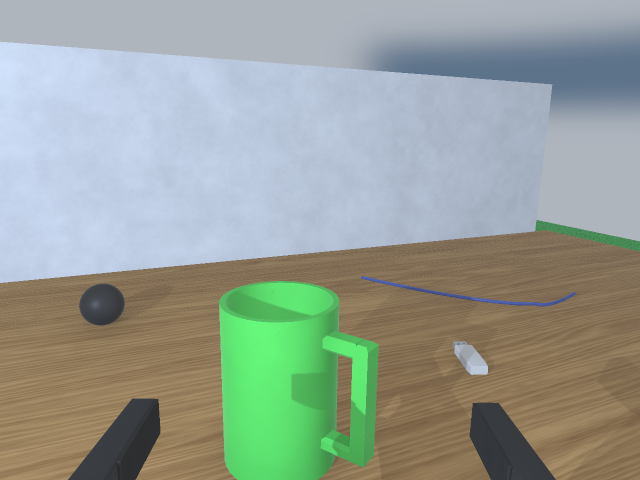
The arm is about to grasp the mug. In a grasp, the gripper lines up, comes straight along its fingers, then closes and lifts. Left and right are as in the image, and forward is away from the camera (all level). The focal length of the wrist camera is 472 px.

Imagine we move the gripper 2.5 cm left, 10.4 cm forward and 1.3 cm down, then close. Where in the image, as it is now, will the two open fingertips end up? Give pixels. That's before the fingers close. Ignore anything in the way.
[178, 329] and [369, 331]

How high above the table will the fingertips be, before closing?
8.7 cm

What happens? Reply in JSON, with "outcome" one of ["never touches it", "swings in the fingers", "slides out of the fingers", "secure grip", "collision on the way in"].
{"outcome": "collision on the way in"}
